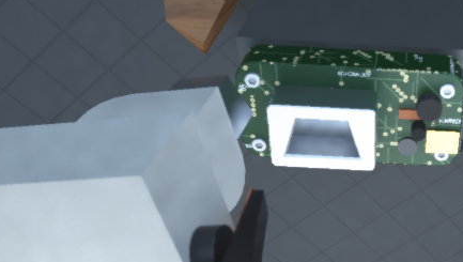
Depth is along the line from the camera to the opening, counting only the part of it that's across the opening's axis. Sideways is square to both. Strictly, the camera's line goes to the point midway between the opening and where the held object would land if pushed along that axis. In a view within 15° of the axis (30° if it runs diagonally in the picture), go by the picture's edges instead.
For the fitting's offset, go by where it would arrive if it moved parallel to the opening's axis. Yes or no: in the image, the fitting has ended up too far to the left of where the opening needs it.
Yes
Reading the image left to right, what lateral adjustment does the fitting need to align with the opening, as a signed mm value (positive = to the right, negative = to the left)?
+32.7 mm
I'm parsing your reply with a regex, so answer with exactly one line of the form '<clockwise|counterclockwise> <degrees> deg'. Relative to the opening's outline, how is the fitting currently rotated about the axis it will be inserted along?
counterclockwise 11 deg
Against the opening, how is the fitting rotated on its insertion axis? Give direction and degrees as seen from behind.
Anticlockwise 11°
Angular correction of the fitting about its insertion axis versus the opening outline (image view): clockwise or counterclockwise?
clockwise
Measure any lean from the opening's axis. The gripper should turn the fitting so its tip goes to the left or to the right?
So the tip goes to the left.
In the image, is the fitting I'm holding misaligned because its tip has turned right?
Yes
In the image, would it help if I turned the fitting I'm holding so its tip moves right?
No
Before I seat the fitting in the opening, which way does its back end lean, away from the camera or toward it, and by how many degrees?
Away from the camera, by 2 degrees.
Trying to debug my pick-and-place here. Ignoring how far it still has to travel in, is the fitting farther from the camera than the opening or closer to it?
Closer
